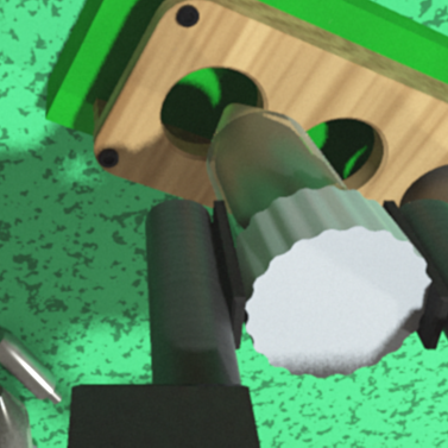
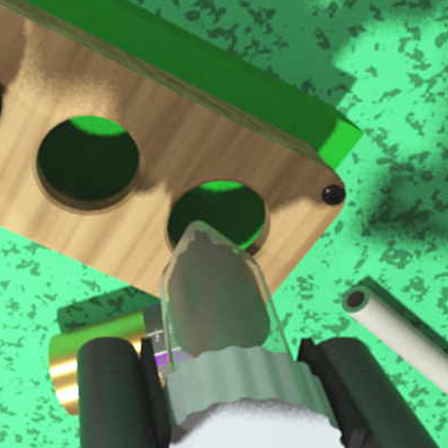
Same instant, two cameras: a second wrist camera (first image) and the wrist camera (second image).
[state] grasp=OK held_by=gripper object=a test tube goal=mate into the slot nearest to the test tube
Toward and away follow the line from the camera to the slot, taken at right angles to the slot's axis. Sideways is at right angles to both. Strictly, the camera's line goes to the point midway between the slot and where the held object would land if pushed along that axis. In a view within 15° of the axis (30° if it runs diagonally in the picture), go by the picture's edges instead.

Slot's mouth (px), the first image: (212, 115)
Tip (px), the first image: (234, 113)
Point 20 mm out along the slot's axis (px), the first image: (230, 161)
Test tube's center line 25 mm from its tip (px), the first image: (261, 164)
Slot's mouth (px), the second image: (219, 228)
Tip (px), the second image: (198, 230)
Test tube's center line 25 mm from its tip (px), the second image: (212, 291)
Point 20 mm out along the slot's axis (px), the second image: (233, 269)
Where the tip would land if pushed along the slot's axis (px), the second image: (197, 229)
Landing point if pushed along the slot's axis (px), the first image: (234, 112)

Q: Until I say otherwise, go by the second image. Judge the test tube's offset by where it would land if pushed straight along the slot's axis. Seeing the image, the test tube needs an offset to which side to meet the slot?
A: The right

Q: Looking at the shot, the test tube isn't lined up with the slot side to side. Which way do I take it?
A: Right

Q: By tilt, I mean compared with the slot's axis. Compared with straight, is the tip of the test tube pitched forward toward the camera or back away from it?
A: The tip is pitched forward toward the camera.

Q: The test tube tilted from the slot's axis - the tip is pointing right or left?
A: Right

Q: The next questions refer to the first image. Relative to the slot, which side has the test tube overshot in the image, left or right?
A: Right

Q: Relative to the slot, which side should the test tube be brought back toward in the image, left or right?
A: Left
